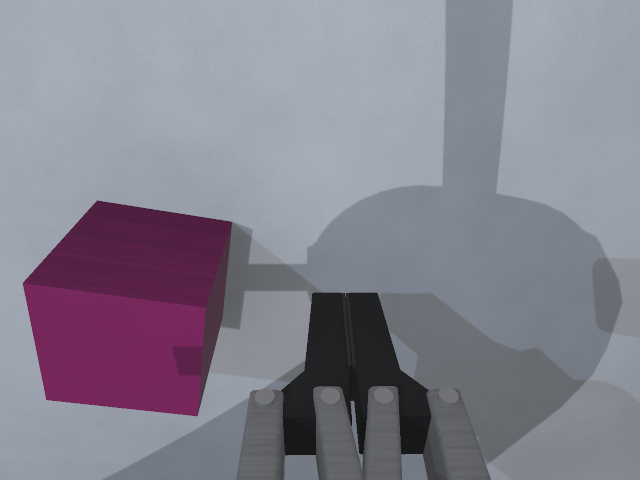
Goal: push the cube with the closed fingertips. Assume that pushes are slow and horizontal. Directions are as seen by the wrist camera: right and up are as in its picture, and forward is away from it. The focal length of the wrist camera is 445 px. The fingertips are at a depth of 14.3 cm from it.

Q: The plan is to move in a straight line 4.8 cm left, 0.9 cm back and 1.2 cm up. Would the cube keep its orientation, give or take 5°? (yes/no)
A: no

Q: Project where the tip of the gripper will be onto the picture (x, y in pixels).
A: (187, 274)

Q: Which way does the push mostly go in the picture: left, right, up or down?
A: left

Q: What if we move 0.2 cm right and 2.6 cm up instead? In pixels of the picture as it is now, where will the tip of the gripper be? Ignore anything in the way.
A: (349, 229)

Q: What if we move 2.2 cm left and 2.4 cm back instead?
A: (265, 324)
